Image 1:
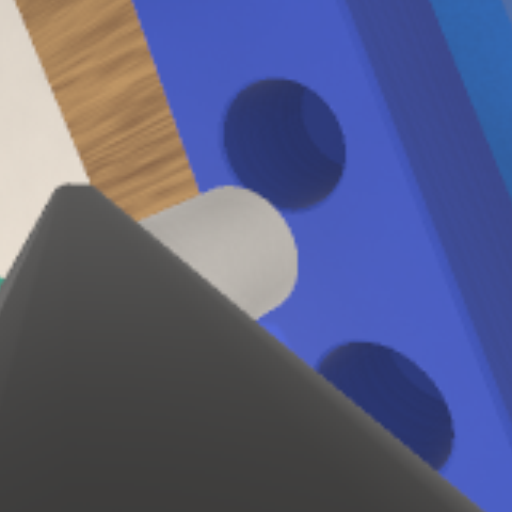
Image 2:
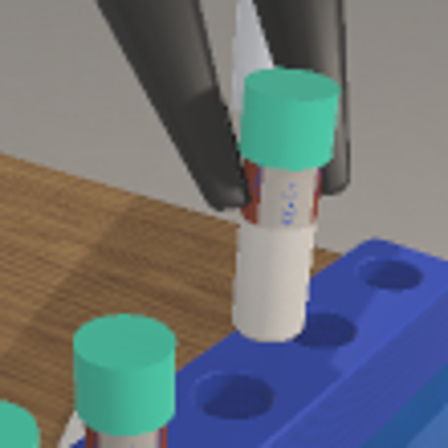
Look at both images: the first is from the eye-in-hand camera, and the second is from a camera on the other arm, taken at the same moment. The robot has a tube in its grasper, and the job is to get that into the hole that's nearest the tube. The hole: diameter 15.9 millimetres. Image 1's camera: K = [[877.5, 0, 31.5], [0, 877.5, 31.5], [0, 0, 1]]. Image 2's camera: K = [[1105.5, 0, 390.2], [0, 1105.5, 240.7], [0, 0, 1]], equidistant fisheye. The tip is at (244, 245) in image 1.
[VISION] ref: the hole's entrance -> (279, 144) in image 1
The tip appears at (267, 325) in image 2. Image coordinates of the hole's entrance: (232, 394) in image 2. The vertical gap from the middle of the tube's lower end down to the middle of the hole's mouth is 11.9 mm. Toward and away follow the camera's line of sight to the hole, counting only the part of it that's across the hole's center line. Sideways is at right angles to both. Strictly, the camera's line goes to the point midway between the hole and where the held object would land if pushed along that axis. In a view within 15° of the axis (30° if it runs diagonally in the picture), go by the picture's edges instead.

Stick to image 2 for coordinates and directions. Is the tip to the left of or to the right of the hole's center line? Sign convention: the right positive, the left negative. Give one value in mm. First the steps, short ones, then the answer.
Tip at (267, 325), hole at (232, 394)
Gap along the axis ≈ 11.9 mm
Pushed straight in, it lands at (264, 376)
Its miss has a component of 30.1 px to the right
Scale that way ≈ 5.14 px/mm
Offset = 30.1 / 5.14 = 5.9 mm
Final answer: 5.9
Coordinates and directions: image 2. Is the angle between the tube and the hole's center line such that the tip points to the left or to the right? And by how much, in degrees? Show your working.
Tip at (267, 325)
30 mm back along its center line: (281, 182)
If it were straight, that would be at (278, 181)
The difference has a component of 3.7 px to the right
At about 5.58 px/mm, that's 3.7 / 5.58 = 0.7 mm
Its rear end leans asin(0.7 / 30) = 1° that way, so its tip points to the left
Final answer: 1 degree left
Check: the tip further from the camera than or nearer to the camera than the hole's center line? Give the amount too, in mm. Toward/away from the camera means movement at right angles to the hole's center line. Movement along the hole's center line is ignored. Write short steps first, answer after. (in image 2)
Image 2: tip at (267, 325), hole at (232, 394)
Image 1: tip at (244, 245), hole at (279, 144)
Let g be the gap along the axis, d the offset away from image 2's camera, and s the offset to the right in image 2
s ≈ 5.9 mm
In image 2 it looks 13.5 mm out along the axis: 0.82 g + 0.57 d - 0.01 s = 13.5
In image 1 it looks 8.6 mm across the axis (down is positive): 0.89 d + 0.46 s = 8.6
Solving: g = 11.9 mm, d = 6.6 mm
Final answer: 6.6 mm further
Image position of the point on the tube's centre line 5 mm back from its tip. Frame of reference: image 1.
(219, 259)
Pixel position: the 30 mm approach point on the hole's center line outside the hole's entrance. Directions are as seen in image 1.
(126, 207)
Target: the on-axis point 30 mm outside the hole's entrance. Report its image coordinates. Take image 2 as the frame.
(240, 255)
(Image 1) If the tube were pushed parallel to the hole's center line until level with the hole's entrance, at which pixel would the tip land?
(296, 217)
